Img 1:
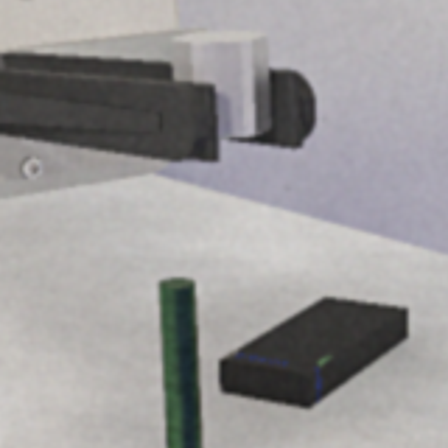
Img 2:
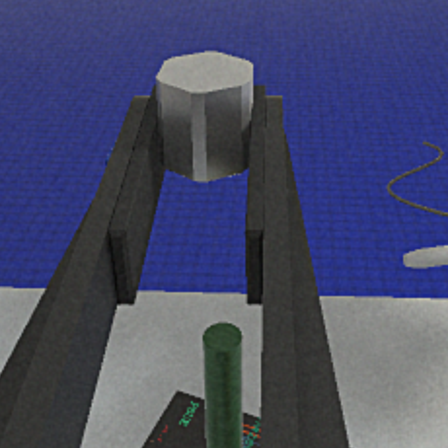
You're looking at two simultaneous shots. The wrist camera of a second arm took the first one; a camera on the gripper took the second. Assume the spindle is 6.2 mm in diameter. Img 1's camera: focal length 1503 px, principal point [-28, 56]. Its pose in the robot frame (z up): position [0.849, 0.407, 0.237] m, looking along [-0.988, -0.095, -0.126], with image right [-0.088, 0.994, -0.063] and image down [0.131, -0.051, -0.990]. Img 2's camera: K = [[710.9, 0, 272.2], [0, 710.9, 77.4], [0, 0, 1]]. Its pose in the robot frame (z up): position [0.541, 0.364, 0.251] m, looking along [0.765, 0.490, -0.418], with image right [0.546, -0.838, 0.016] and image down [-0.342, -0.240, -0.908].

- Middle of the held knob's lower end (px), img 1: [223, 130]
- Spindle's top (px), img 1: [176, 282]
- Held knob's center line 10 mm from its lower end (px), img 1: [220, 66]
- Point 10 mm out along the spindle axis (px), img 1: [174, 222]
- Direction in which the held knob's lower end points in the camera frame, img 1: [0.06, 0.99, 0.13]
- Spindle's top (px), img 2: [222, 336]
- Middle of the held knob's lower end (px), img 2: [208, 157]
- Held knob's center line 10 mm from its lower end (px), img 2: [206, 99]
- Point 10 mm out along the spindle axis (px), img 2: [221, 286]
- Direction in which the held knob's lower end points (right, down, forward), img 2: [-0.02, 0.91, 0.42]
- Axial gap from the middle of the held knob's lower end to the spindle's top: 0.0263 m
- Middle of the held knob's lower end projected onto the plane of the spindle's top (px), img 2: [211, 289]
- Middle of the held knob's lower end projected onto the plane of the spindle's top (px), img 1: [230, 294]
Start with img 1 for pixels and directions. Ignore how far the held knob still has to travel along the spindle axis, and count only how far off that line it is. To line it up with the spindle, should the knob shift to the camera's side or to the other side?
the other side
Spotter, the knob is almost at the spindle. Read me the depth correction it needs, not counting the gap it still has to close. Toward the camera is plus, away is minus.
-7.2 mm
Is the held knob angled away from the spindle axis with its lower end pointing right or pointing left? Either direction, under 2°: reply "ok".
ok
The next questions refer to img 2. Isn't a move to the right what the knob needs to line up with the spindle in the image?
Yes
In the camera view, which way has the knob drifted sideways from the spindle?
To the left
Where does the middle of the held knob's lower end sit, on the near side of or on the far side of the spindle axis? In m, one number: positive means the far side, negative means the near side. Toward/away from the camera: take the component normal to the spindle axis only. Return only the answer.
+0.0109
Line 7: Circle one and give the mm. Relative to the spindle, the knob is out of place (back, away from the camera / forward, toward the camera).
Back, away from the camera, 10.9 mm
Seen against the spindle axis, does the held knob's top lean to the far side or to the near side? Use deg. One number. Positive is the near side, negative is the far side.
0
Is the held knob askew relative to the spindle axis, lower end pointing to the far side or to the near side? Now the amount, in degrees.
0°
